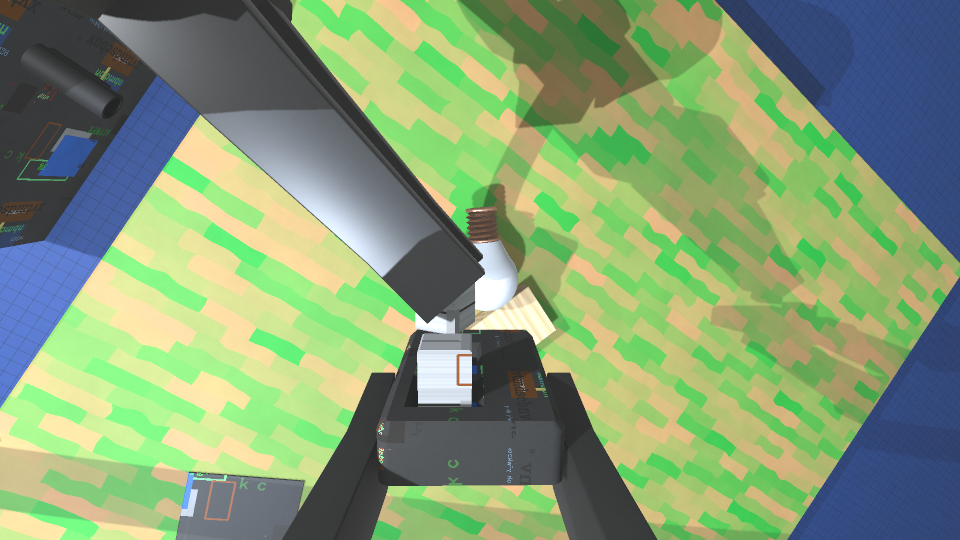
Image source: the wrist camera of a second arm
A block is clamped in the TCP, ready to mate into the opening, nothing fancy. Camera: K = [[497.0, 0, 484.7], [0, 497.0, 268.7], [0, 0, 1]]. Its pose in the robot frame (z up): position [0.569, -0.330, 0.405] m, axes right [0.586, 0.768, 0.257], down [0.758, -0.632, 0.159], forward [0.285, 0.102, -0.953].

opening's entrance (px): [450, 353]
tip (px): [446, 326]
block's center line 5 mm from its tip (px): [445, 311]
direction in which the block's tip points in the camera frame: [-0.01, 0.97, 0.24]
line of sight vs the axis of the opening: 69 degrees
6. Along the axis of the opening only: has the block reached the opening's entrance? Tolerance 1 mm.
no
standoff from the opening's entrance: 9.7 mm
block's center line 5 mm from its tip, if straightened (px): [445, 311]
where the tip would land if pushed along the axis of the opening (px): [446, 354]
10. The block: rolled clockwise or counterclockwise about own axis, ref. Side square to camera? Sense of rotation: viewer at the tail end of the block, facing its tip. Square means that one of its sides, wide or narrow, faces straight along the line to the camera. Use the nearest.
clockwise
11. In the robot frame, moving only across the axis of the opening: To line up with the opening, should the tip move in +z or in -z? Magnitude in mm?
0.6 mm -z
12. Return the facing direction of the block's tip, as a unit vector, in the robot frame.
[0.80, -0.60, -0.08]
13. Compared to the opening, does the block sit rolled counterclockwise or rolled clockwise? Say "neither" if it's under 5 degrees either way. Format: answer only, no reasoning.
clockwise
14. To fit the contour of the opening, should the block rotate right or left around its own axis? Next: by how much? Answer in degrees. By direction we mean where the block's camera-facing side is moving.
26 degrees right
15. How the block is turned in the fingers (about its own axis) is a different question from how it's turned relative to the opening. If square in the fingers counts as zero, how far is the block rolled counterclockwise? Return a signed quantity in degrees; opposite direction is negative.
-26
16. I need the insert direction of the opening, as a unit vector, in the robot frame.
[0.79, -0.61, -0.04]
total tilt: 2 degrees
